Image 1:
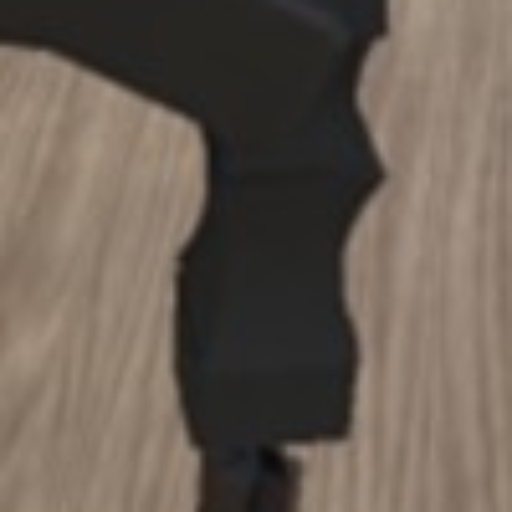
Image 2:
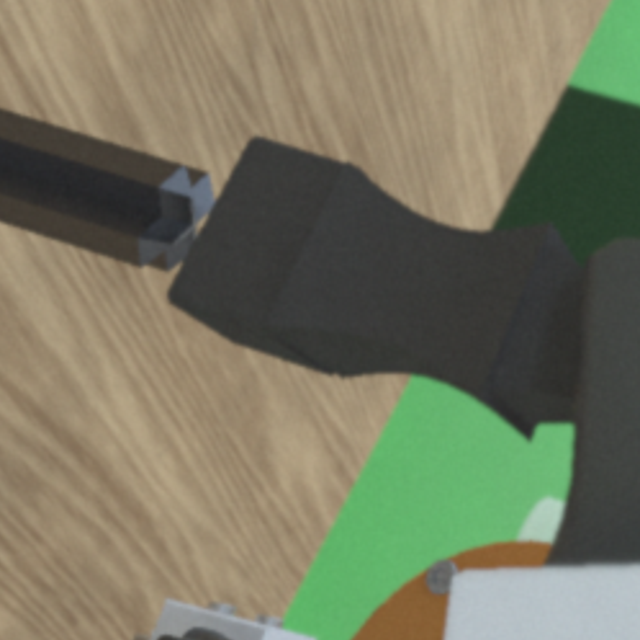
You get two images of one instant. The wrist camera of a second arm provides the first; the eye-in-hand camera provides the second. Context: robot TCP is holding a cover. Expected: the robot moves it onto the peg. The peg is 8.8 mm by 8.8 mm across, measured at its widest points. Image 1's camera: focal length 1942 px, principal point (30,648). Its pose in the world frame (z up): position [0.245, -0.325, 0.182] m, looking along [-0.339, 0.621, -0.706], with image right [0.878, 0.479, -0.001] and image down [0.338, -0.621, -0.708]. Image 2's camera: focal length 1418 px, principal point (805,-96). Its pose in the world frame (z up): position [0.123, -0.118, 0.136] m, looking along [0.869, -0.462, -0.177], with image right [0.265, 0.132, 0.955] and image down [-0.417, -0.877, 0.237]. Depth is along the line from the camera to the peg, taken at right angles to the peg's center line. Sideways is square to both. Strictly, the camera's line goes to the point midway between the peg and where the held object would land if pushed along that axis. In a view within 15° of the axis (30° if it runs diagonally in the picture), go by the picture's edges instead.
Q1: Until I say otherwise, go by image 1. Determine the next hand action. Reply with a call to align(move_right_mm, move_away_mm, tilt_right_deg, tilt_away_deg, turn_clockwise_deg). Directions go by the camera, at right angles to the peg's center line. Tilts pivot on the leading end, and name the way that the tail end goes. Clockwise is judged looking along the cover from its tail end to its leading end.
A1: align(0.1, -0.1, 1, -1, 33)
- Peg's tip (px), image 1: (254,440)
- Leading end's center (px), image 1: (257,399)
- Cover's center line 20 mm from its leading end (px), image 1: (275,193)
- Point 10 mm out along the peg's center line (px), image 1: (263,346)
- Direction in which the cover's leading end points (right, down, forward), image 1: [0.01, 0.72, 0.70]
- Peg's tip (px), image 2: (194,224)
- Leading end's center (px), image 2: (242,240)
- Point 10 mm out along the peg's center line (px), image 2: (305,260)
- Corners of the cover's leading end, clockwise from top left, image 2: (251,130), (312,190), (233,345), (160,298)
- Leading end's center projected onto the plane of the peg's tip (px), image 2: (194,224)
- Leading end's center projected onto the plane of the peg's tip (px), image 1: (253,439)

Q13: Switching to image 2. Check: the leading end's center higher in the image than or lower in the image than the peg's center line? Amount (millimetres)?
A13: 0.0 mm

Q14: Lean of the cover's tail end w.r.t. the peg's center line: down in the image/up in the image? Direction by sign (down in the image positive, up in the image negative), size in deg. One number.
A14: 0
